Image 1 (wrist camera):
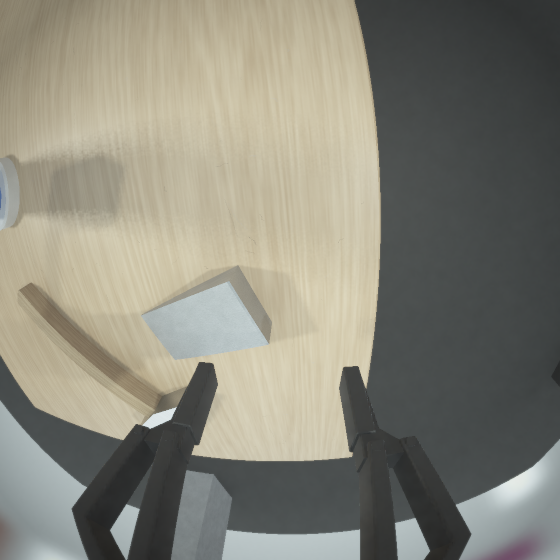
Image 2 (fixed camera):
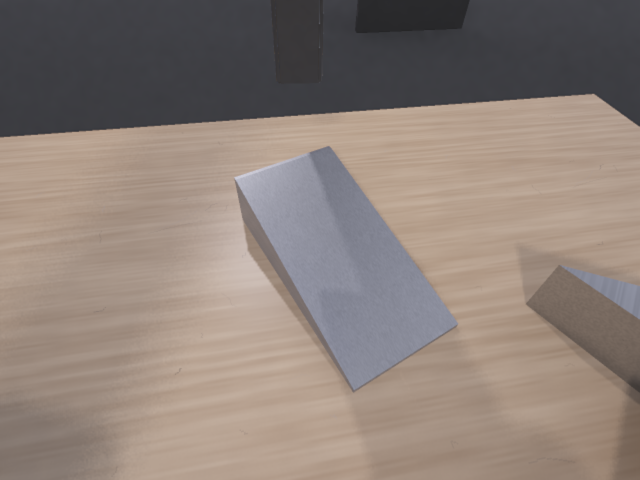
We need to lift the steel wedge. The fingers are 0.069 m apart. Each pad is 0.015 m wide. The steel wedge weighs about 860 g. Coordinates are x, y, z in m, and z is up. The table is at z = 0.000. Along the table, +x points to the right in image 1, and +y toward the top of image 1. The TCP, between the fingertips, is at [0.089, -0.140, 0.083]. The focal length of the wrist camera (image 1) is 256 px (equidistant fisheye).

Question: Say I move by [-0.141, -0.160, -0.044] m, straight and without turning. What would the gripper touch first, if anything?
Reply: Nothing
